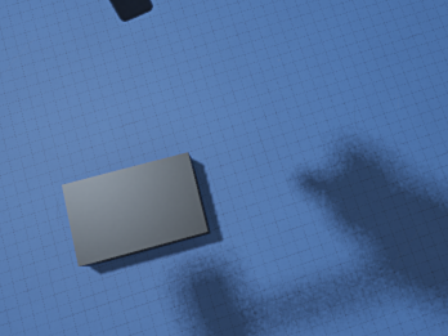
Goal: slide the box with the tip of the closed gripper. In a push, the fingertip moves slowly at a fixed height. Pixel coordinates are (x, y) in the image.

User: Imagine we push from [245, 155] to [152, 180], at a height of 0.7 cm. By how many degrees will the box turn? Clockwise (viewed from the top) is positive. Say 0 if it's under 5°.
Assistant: -18

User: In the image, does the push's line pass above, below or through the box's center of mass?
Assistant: Above it
